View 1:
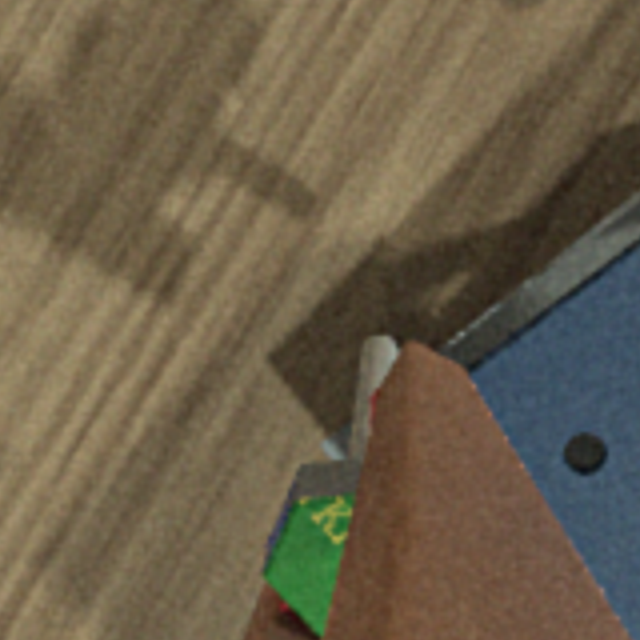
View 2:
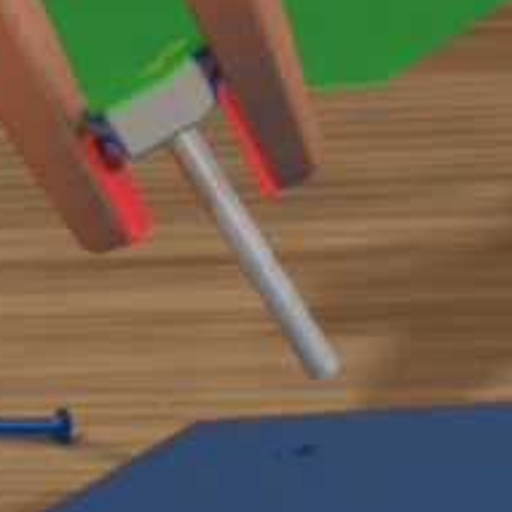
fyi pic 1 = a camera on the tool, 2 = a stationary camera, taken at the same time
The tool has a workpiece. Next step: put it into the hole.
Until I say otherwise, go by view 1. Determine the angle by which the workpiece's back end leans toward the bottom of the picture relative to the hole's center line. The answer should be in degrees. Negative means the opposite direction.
17
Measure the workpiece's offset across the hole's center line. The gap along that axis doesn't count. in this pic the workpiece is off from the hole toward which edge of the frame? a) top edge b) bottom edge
a
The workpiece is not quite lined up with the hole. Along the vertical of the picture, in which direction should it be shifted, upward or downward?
Downward
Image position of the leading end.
[379, 351]
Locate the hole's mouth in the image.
[585, 454]
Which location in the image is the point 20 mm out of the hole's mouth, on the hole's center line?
[597, 496]
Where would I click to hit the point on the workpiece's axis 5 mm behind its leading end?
[377, 371]
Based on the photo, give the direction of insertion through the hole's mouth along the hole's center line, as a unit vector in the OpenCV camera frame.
[0.06, -0.21, 0.98]
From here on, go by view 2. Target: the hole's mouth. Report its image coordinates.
[293, 453]
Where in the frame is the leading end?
[325, 371]
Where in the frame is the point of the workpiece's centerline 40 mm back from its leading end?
[159, 104]
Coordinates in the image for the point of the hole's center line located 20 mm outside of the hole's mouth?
[252, 292]
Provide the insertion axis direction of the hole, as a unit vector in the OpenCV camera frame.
[0.27, 0.94, 0.21]
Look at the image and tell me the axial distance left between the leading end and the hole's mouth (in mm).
2.4 mm
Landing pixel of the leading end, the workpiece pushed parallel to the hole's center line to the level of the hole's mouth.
[330, 389]
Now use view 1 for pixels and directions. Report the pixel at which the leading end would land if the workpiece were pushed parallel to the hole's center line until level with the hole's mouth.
[380, 347]
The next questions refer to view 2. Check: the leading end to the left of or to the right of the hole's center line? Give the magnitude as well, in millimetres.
Right, 6.1 mm
